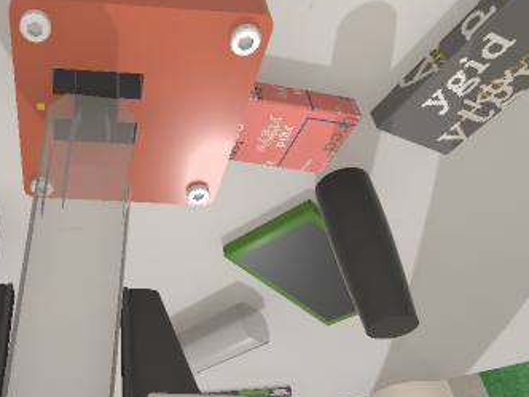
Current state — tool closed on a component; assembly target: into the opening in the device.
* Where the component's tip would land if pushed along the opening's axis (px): (93, 107)
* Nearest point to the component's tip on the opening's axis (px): (95, 114)
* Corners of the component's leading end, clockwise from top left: (67, 93), (121, 99), (117, 131), (67, 126)
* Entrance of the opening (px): (96, 109)
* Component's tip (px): (93, 113)
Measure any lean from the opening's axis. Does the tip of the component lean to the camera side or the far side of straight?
It leans to the camera side, by 15°.
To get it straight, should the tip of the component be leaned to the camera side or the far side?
Lean it 15° to the far side.
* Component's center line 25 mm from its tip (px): (82, 205)
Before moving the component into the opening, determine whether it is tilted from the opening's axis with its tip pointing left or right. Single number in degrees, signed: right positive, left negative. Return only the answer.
5
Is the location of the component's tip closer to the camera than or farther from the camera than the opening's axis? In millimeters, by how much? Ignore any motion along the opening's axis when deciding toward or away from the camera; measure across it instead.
0 mm
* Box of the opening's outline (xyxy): [52, 68, 143, 144]
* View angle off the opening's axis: 38 degrees
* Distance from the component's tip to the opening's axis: 1 mm
